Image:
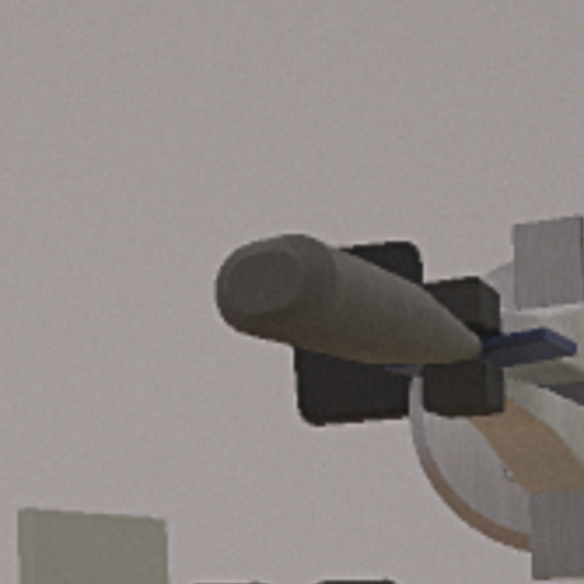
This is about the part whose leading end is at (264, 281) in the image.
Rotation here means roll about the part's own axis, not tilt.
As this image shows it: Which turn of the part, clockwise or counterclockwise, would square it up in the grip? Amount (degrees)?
clockwise, 4 deg

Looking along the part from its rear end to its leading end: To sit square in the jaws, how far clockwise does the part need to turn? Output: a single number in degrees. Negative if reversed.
-4
